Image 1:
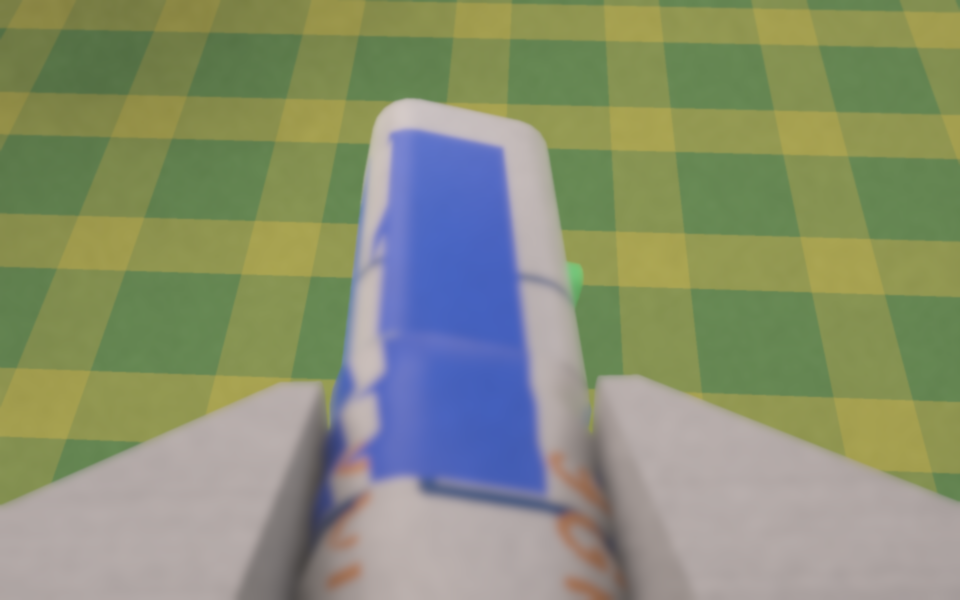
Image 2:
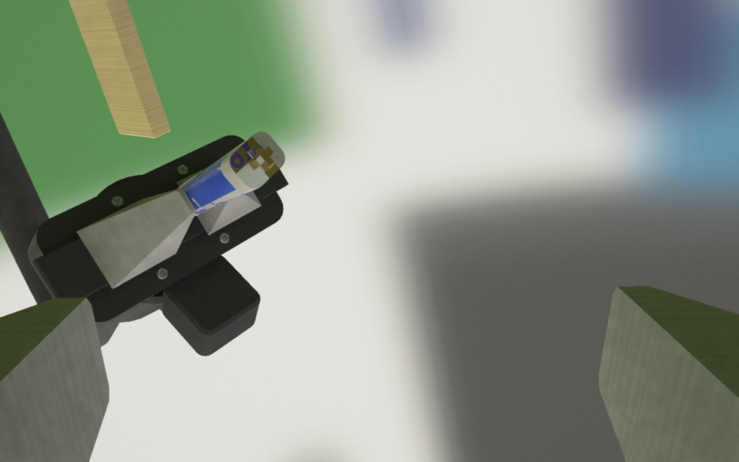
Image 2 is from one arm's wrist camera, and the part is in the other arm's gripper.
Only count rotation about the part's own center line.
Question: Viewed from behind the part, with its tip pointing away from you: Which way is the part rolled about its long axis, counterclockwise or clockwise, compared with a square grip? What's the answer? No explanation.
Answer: clockwise

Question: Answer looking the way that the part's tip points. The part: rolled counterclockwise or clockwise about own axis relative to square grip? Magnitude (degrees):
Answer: 13° clockwise
